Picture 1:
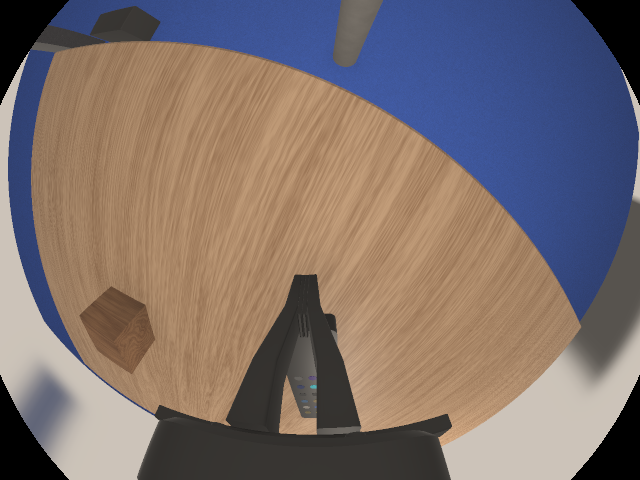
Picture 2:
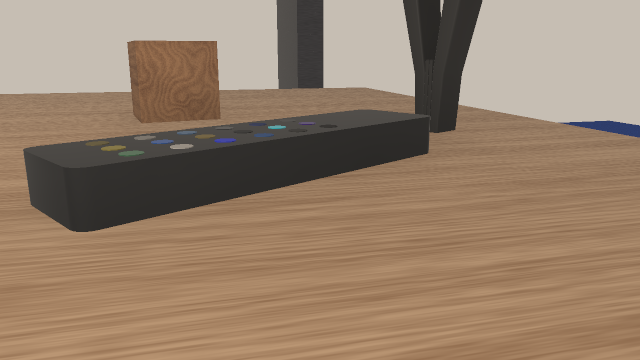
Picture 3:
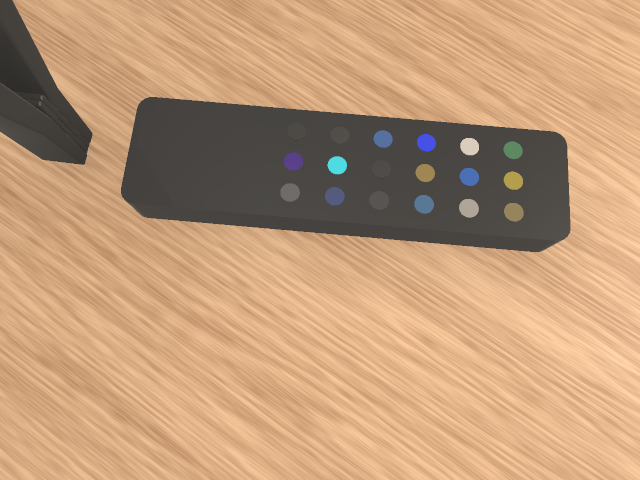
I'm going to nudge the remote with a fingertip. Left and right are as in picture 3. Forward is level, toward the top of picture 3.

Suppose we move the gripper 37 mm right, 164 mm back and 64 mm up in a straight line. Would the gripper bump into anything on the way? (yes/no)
no
